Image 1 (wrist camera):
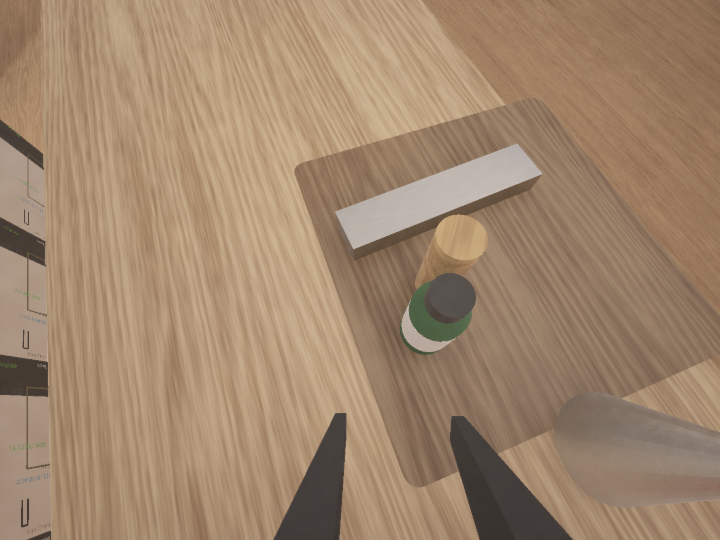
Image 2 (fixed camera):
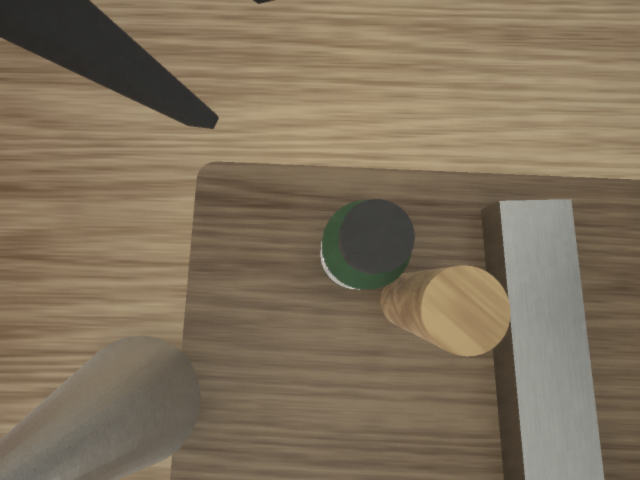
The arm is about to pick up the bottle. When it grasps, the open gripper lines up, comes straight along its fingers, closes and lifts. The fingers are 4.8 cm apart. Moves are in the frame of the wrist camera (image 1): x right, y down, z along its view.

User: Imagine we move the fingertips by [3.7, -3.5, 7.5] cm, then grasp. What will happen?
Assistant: It's held firmly, and lifts cleanly.

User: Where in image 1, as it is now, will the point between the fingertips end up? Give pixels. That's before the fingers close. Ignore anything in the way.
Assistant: [439, 323]
